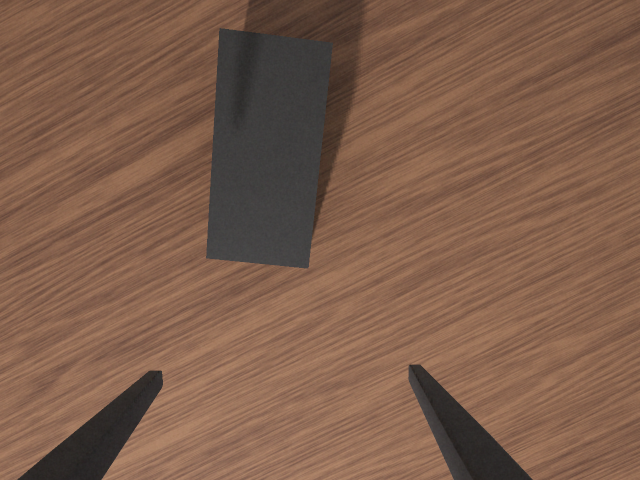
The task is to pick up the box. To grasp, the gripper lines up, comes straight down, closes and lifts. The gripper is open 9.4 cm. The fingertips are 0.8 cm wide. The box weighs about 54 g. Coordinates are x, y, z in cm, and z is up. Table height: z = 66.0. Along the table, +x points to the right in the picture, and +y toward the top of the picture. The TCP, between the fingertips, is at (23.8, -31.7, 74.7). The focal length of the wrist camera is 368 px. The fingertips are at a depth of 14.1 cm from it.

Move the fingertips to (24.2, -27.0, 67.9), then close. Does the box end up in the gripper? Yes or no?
Yes

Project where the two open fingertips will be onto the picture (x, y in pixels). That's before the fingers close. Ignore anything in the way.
(213, 229) and (387, 226)
